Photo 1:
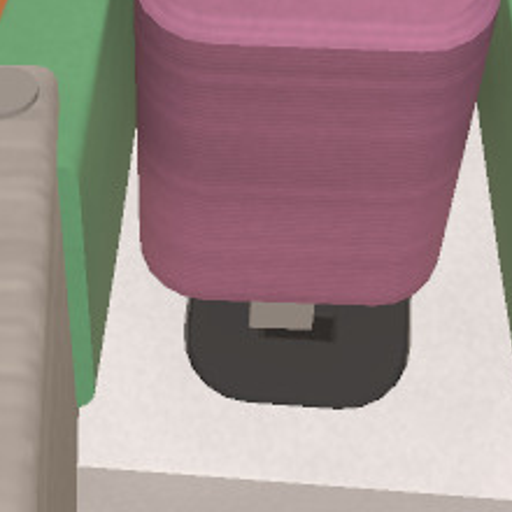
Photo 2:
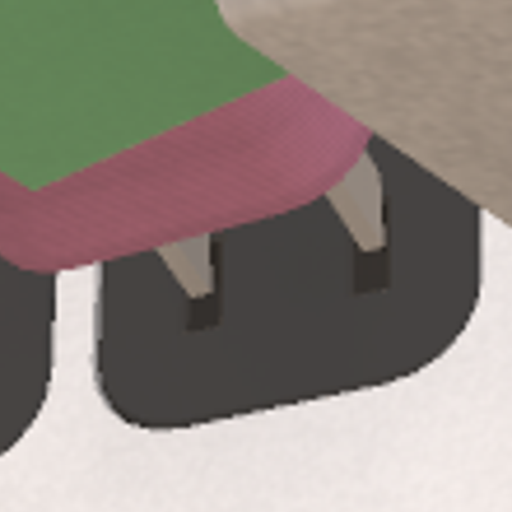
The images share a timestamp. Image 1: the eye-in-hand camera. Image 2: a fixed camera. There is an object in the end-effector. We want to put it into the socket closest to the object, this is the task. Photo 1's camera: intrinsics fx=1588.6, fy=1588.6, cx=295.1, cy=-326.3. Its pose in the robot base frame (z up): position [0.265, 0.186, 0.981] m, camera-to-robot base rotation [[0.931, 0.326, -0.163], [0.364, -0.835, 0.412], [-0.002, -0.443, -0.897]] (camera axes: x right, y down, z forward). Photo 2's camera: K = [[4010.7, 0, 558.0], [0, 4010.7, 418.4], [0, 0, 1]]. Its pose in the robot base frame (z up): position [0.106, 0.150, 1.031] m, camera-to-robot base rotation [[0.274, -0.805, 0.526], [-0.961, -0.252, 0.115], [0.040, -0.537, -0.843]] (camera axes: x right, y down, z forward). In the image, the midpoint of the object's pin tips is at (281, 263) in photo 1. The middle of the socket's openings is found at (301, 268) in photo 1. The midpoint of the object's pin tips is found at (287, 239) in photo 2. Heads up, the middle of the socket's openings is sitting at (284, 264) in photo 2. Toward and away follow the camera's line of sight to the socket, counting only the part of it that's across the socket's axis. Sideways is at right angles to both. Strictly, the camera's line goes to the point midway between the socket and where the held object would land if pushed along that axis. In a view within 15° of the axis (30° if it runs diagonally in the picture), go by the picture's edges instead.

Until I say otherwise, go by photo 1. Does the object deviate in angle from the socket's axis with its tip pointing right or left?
Left
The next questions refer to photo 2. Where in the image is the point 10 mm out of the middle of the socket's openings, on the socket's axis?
(228, 187)
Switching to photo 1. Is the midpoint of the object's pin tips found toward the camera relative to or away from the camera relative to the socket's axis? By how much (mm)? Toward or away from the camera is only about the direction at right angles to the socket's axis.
Toward, 2.5 mm
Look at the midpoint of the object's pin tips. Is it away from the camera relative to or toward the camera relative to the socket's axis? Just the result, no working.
Toward
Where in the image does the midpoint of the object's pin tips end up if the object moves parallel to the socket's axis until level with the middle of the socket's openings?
(280, 289)
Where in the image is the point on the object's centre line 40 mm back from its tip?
(303, 43)
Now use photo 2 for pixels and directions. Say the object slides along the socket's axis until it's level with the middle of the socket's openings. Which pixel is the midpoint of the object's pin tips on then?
(318, 282)
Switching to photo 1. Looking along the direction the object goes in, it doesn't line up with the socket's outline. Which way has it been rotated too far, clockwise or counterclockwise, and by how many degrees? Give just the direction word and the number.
counterclockwise 3
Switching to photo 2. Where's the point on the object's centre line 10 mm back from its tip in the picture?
(231, 155)
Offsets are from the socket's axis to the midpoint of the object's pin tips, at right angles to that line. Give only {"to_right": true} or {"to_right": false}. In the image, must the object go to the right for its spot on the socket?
{"to_right": false}
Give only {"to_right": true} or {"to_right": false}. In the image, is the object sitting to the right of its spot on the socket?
{"to_right": true}
